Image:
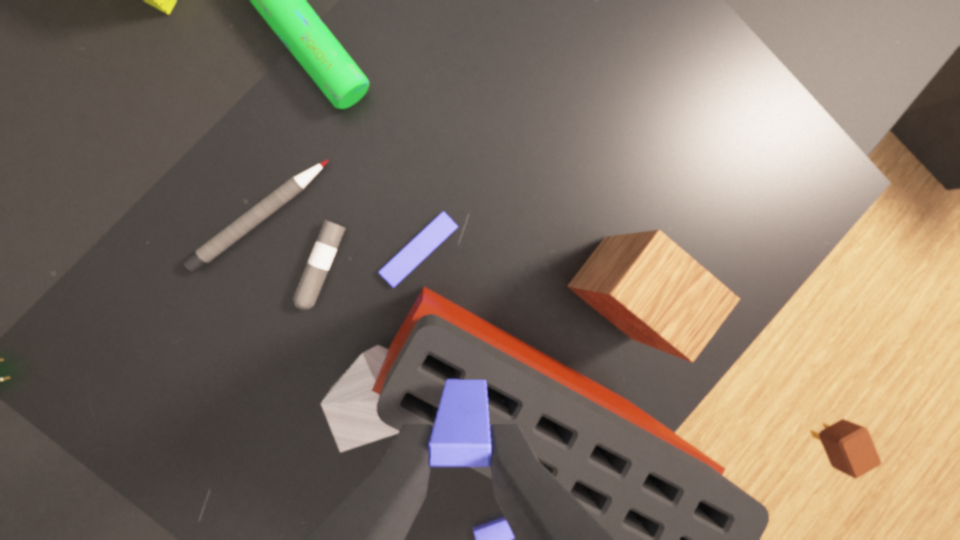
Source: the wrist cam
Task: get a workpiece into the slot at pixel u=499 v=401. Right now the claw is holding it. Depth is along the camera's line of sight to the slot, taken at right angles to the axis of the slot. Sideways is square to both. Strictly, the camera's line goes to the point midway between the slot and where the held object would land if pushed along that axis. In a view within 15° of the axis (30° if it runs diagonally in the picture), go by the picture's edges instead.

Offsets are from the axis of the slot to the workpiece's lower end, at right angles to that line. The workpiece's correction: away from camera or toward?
Away from the camera.
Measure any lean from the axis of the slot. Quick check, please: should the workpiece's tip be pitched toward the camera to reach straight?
Yes
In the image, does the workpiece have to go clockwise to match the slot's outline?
Yes.
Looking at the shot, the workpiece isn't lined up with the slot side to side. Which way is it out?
Left
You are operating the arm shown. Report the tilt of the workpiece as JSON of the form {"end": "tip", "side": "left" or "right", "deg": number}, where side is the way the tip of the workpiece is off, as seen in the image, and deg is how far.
{"end": "tip", "side": "right", "deg": 6}
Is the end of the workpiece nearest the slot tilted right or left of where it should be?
right
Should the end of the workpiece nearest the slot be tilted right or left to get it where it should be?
left
